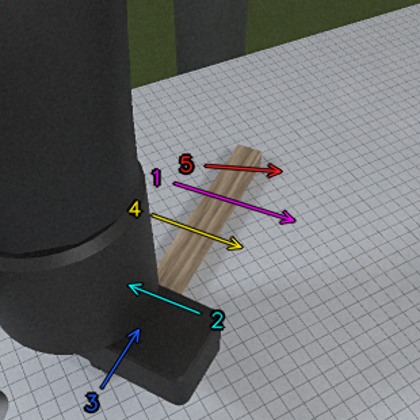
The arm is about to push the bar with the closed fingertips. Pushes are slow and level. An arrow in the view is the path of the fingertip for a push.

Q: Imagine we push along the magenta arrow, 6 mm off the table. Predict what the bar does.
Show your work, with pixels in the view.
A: The push goes from (174, 183) to (293, 220).
In the view, it goes mostly right.
The center of mass is at (198, 235).
The push's line passes above the center of mass.
Pushing right, above the center of mass, turns it clockwise.
Answer: It slides, and turns clockwise by about 40° (seen from above).
